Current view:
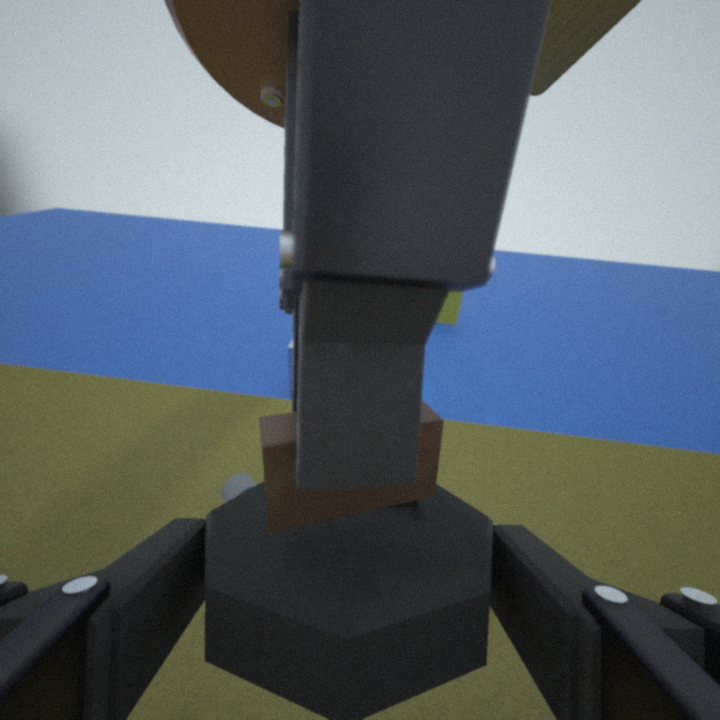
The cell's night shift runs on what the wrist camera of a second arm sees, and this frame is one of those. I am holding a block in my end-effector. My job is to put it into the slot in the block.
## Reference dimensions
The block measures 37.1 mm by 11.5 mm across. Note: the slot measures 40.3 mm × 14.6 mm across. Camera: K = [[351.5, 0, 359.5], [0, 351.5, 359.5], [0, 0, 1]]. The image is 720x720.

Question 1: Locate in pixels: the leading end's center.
[350, 496]
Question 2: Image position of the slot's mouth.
[350, 506]
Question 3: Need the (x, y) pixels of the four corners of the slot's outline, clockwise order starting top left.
[284, 493], [417, 496], [426, 520], [272, 517]
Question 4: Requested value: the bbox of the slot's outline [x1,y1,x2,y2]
[272, 493, 426, 520]
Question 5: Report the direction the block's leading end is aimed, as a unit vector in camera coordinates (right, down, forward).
[-0.02, 0.94, 0.34]
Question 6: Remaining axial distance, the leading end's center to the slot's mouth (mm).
10.8 mm
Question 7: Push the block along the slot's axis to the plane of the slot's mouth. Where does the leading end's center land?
[349, 542]
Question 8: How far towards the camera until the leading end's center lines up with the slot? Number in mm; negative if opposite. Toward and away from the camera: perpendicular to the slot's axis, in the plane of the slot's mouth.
-17.8
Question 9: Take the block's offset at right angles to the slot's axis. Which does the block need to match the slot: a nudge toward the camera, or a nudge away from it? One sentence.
It needs a nudge away from the camera.
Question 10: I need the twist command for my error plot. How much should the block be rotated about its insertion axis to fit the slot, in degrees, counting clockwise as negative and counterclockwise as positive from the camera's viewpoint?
-17°
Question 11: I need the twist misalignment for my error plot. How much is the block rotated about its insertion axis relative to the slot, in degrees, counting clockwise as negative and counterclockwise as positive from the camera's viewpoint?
17°
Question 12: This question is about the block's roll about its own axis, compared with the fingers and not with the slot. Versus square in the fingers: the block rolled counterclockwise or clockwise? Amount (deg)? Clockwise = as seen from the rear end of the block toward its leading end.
counterclockwise, 4°
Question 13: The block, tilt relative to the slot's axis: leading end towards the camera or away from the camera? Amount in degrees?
away, 17°
